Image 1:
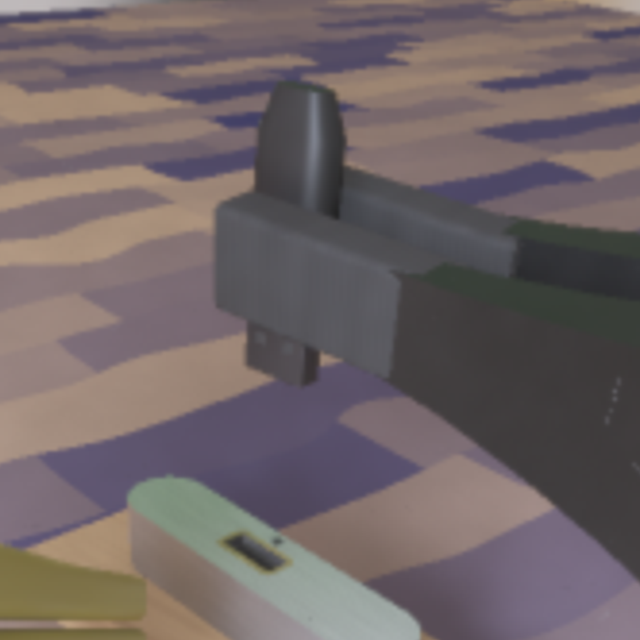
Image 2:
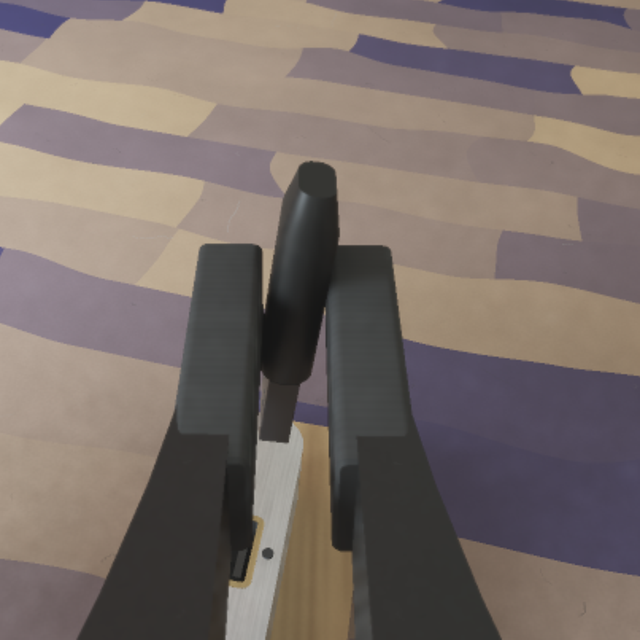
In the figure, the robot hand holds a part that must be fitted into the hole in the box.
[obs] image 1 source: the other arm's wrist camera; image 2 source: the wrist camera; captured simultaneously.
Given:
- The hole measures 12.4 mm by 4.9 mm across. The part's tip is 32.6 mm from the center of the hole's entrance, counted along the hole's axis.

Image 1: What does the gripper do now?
Tilt the part's rear end 3 degrees to the left and 3 degrees nearer to the camera, pivoting on its tip. Twist it 9 degrees clockwise, as seen from its rear end. Shift the part 3.4 mm to the left and 2.7 mm nearer to the camera. Then push it straight in.
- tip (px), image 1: (280, 374)
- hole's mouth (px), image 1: (254, 552)
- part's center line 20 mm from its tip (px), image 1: (291, 248)
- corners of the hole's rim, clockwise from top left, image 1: (221, 542), (242, 532), (288, 562), (267, 572)
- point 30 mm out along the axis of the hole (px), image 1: (258, 395)
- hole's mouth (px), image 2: (237, 548)
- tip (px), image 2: (274, 413)
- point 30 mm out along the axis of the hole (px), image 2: (246, 419)
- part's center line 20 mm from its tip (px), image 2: (293, 311)
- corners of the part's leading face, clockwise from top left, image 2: (261, 383), (289, 387), (288, 444), (258, 441)
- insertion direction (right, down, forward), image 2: [-0.08, 0.87, 0.49]
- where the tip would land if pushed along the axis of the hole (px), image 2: (262, 555)
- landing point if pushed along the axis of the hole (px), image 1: (274, 544)
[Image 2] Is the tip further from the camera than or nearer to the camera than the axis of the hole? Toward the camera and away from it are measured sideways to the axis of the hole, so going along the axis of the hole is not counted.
nearer
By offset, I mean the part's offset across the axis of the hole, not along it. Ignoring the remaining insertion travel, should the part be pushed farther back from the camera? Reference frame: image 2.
Yes.
